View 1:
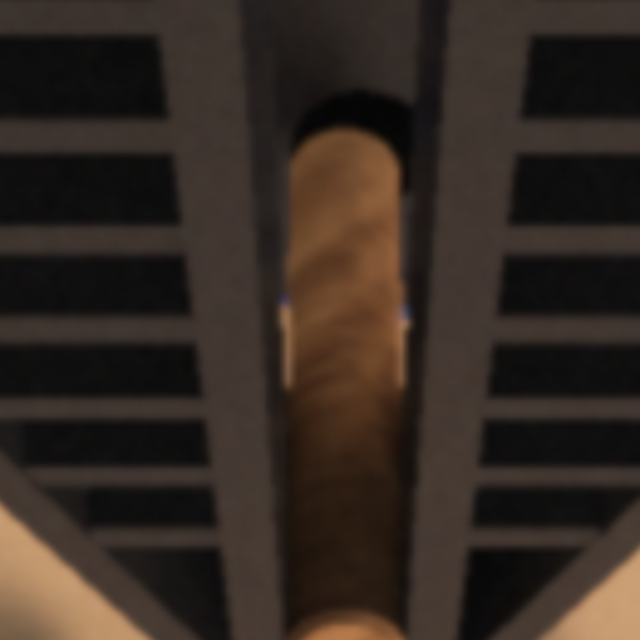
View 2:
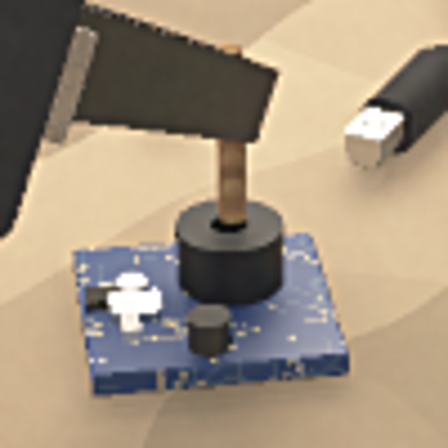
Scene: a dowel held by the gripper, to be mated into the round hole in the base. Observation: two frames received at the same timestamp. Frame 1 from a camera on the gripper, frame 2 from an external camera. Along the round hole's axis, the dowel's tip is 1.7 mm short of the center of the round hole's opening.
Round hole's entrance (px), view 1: (362, 148)
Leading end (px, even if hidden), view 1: (344, 169)
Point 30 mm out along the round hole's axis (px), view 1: (364, 562)
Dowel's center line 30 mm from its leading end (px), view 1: (344, 592)
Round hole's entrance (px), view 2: (229, 224)
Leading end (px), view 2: (232, 217)
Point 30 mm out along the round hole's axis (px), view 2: (224, 77)
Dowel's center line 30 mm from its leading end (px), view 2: (228, 70)
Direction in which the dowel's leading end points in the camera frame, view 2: [-0.07, 0.81, 0.58]
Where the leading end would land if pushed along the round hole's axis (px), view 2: (233, 225)
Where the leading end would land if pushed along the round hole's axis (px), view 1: (344, 148)
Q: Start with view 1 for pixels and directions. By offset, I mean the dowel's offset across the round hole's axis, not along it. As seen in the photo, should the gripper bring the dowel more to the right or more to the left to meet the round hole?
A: It should bring it more to the right.
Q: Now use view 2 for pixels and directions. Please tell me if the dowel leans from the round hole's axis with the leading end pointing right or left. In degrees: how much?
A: 0°
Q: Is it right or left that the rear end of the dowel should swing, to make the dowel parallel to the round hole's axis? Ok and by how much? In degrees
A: 0°
